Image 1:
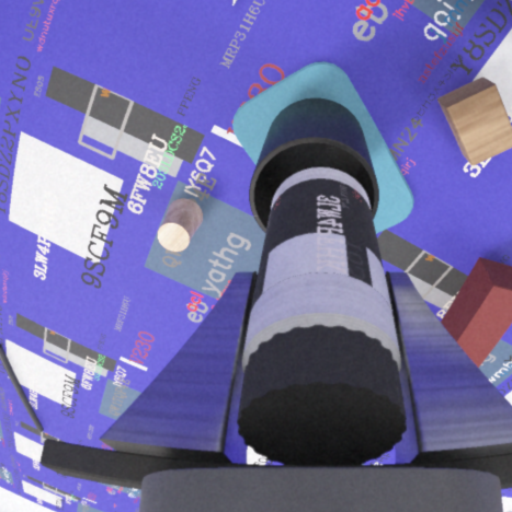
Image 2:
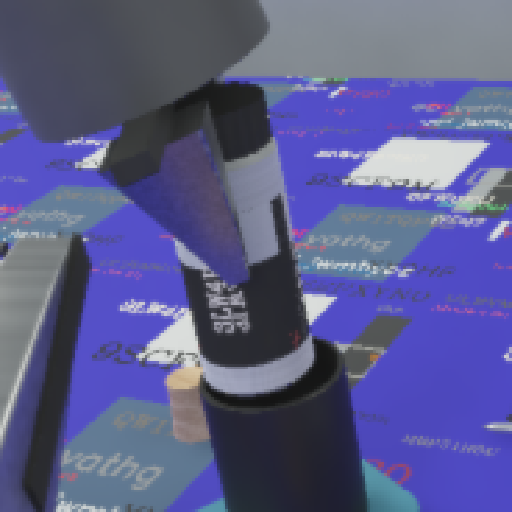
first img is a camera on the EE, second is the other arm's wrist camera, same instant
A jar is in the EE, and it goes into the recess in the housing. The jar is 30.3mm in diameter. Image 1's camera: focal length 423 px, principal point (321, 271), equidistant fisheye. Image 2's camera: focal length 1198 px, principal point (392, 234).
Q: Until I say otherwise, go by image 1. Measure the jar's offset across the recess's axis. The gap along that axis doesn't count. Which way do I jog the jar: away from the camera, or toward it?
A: toward
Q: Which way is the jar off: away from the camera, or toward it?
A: away
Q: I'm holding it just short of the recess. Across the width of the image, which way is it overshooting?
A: To the right.
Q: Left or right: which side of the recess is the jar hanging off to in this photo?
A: right
